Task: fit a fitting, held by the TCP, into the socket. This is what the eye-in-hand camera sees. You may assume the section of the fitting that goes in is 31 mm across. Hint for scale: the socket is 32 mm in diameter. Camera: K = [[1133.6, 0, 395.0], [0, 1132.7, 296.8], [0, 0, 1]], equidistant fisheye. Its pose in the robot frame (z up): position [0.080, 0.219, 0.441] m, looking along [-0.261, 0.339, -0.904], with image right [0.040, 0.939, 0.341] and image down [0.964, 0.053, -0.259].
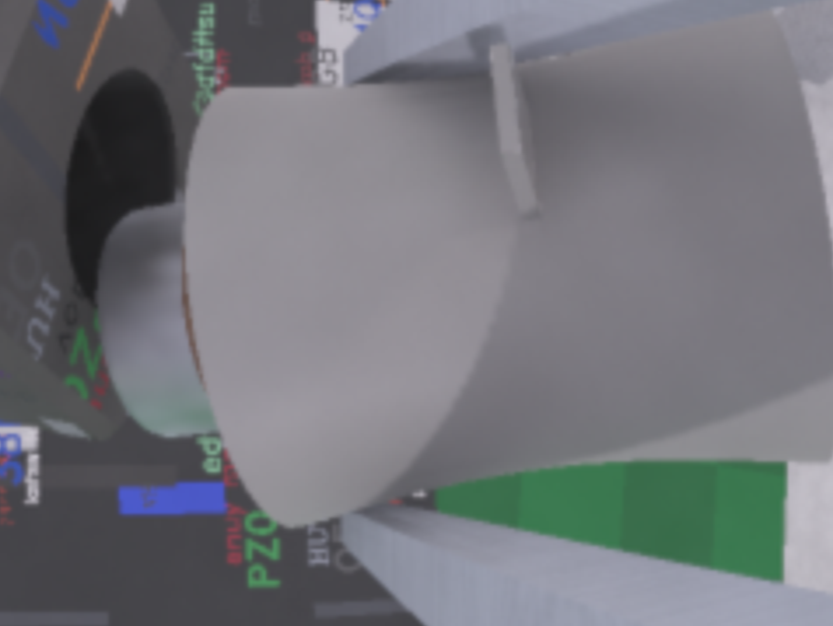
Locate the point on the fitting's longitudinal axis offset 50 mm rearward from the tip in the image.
(514, 270)
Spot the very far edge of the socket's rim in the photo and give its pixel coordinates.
(172, 202)
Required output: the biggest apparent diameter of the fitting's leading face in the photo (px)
216 px
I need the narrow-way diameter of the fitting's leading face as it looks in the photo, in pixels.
90 px
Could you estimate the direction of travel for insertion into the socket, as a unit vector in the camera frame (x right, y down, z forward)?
[-0.97, -0.11, 0.22]
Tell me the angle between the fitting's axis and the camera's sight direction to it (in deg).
65°
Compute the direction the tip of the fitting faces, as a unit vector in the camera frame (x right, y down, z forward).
[-0.97, 0.14, 0.21]
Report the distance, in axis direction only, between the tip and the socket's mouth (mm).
4.7 mm
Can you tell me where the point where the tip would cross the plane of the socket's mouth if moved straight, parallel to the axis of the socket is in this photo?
(118, 320)
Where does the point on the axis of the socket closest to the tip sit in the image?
(156, 194)
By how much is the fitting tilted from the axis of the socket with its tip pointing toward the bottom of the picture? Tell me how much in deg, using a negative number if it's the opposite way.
14
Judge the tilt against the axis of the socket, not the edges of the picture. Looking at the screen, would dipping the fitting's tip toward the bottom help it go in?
No
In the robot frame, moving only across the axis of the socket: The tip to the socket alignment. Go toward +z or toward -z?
+z
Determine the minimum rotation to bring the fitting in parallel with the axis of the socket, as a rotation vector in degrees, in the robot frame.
[-3, 8, -12]
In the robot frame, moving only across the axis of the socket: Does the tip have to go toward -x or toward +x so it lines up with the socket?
-x
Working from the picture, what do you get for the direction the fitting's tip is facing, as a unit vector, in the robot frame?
[0.04, -0.83, -0.56]
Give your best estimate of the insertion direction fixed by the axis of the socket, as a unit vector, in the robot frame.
[-0.20, -0.84, -0.50]
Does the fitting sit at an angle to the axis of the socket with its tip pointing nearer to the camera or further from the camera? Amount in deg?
0°
